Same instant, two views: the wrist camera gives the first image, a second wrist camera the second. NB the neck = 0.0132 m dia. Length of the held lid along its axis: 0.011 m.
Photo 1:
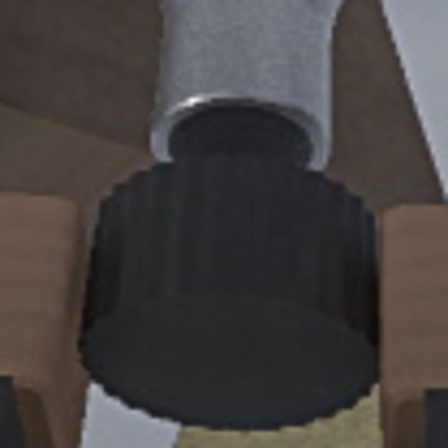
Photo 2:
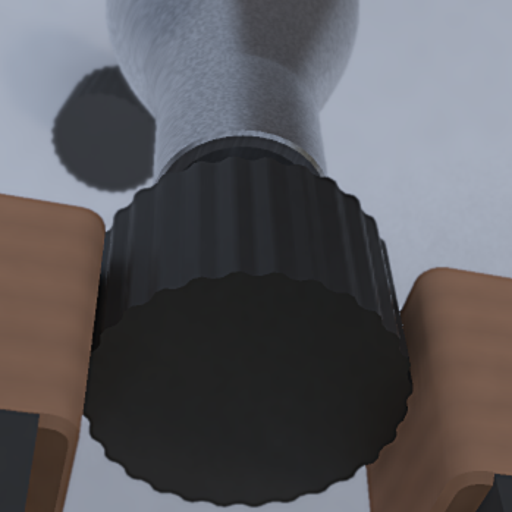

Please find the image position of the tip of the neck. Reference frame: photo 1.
(240, 149)
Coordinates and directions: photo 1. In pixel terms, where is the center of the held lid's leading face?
(237, 235)
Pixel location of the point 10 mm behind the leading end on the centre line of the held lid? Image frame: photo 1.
(230, 351)
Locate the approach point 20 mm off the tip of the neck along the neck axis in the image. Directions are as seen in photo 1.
(226, 375)
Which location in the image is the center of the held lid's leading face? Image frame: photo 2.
(242, 278)
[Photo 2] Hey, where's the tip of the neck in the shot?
(241, 208)
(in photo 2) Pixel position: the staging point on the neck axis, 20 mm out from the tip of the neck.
(250, 407)
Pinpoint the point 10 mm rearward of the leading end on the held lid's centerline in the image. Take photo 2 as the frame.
(246, 384)
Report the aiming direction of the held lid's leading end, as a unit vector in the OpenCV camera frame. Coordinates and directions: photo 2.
[-0.05, -0.61, 0.79]
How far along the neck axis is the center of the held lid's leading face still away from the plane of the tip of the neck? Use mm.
8.1 mm
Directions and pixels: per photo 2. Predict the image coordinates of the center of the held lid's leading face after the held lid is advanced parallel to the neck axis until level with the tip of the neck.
(239, 208)
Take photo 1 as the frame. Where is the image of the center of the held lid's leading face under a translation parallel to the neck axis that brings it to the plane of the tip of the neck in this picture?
(242, 149)
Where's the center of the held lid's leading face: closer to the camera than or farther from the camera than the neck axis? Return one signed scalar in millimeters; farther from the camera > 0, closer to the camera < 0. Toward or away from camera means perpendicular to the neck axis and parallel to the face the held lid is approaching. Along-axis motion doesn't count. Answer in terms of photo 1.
0.0
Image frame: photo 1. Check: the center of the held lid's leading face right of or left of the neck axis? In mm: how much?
Right, 0.2 mm
